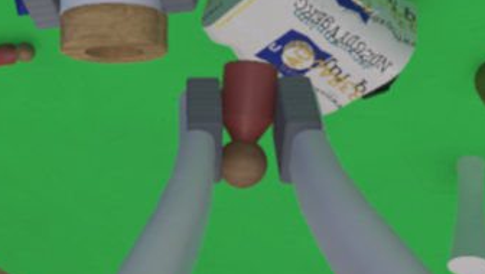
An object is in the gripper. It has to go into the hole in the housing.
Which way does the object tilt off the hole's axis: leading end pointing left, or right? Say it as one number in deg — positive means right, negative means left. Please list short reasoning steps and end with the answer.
Leading end at (251, 65)
20 mm back along its center line: (243, 156)
If it were straight, that would be at (252, 156)
The difference has a component of 9.6 px left
At about 4.63 px/mm, that's 9.6 / 4.63 = 2.1 mm
Its back end leans asin(2.1 / 20) = 6° that way, so its leading end points right
So: 6
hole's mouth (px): (114, 52)
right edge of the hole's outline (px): (143, 52)
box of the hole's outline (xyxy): [84, 45, 143, 58]
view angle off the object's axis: 78°
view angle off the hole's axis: 77°
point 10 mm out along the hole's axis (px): (113, 97)
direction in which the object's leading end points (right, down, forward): [0.10, -0.99, 0.11]
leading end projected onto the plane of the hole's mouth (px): (251, 52)
